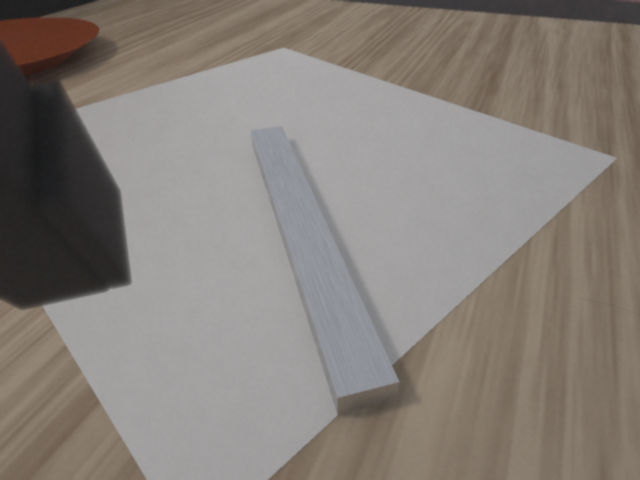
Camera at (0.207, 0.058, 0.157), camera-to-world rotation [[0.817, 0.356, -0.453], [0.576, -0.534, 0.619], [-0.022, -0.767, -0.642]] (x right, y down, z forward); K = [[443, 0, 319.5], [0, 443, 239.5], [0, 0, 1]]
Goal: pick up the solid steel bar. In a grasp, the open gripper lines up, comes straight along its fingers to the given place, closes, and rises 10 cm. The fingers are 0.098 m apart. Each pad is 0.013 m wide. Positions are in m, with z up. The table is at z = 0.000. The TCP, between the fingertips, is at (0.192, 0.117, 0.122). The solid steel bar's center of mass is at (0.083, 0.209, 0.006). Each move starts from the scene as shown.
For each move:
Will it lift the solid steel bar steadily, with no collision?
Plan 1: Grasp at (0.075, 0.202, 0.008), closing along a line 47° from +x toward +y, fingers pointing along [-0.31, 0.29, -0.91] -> Yes.
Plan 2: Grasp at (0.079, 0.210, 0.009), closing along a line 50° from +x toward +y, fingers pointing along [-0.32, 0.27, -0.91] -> Yes.
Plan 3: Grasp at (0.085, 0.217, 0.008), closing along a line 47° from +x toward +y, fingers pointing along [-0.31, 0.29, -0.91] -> Yes.
